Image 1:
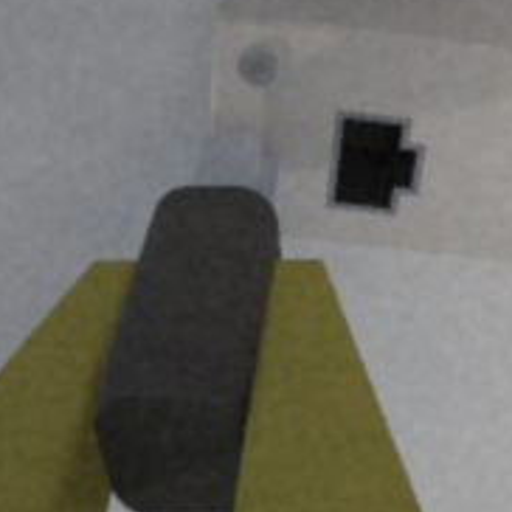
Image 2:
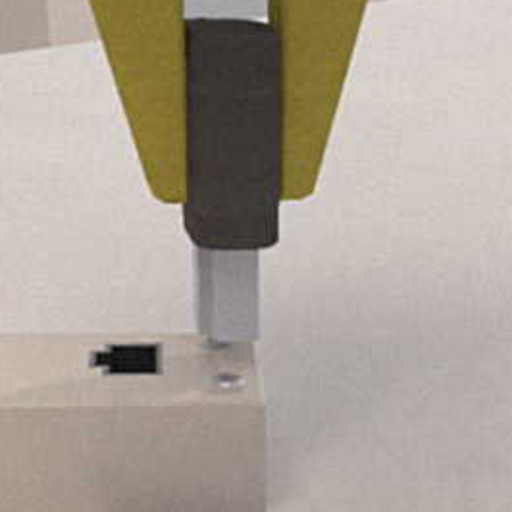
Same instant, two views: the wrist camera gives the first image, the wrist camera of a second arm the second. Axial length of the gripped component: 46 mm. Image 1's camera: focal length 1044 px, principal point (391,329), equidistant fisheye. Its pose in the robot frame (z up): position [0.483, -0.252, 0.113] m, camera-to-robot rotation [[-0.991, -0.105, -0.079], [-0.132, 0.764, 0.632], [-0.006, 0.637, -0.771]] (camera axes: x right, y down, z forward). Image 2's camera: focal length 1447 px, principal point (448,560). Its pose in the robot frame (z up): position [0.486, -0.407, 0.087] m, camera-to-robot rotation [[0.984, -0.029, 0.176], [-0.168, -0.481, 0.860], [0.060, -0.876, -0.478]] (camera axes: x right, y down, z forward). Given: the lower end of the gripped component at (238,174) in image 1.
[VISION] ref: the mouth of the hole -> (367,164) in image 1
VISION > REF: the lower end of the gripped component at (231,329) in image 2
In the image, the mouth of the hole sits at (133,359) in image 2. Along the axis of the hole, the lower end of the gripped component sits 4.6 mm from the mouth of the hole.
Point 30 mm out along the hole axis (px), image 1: (360,317)
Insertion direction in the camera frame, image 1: [0.01, -0.64, 0.77]
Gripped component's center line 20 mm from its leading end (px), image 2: (230,203)
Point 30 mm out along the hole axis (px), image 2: (124,168)
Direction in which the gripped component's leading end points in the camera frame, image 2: [-0.06, 0.89, 0.45]
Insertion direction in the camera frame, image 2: [-0.06, 0.88, 0.48]
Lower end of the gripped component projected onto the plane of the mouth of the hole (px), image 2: (231,357)
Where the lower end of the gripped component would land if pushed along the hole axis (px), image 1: (242,155)

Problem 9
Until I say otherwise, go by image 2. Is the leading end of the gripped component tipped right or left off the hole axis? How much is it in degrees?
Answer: 0°

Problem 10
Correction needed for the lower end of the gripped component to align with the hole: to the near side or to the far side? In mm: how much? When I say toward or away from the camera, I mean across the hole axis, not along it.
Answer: Near side, 1 mm

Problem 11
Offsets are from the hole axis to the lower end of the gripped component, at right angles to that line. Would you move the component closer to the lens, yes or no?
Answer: Yes

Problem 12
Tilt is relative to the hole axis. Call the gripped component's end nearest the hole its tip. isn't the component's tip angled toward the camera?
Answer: yes

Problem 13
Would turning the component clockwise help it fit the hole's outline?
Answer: Yes.

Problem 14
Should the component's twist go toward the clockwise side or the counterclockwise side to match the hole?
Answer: clockwise

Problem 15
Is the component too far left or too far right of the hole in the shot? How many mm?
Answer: Right, 15 mm

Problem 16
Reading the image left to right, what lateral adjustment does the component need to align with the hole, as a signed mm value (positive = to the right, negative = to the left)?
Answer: -15 mm
